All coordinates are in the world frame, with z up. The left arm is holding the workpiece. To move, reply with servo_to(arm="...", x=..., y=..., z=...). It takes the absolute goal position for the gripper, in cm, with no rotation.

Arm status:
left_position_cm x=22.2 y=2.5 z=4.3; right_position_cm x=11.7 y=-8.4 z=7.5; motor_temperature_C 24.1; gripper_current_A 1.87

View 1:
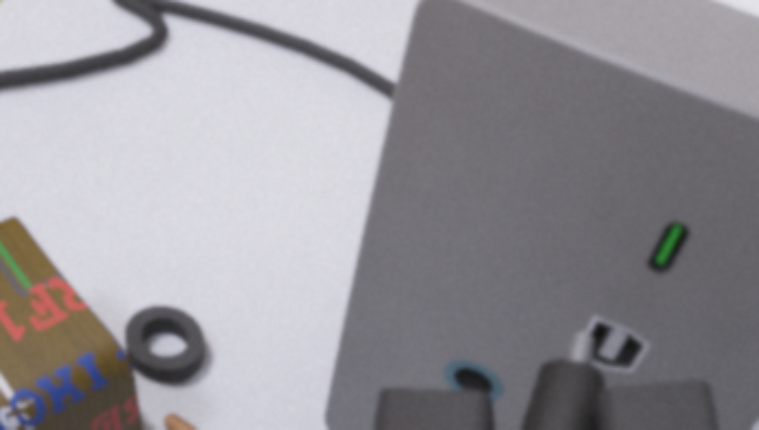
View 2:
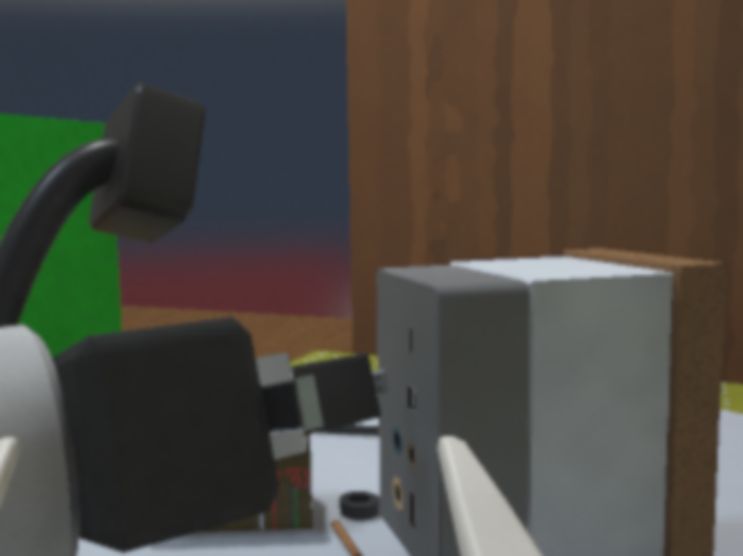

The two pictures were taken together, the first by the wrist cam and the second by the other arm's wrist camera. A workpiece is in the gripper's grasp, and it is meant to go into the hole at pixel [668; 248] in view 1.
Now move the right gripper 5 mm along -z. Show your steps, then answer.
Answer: Now at x=11.7 y=-8.4 z=7.5
Move by x=0.0 y=0.0 z=-0.5
x: 11.7 + 0.0 = 11.7
y: -8.4 + 0.0 = -8.4
z: 7.5 - 0.5 = 7.0
So: servo_to(arm="right", x=11.7, y=-8.4, z=7.0)
